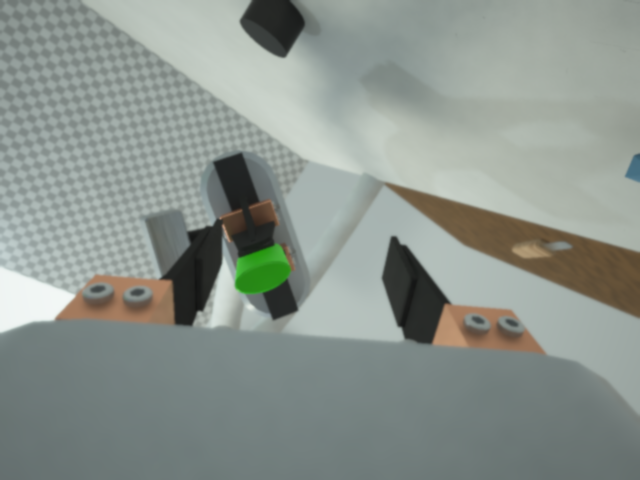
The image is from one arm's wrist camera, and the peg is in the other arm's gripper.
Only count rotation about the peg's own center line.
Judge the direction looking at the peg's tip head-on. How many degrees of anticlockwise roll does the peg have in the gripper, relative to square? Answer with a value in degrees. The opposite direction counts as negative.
0.0
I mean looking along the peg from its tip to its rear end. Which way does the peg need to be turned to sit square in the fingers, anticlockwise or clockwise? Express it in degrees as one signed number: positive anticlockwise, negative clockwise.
0.0
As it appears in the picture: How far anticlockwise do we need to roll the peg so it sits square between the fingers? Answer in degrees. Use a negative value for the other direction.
0.0
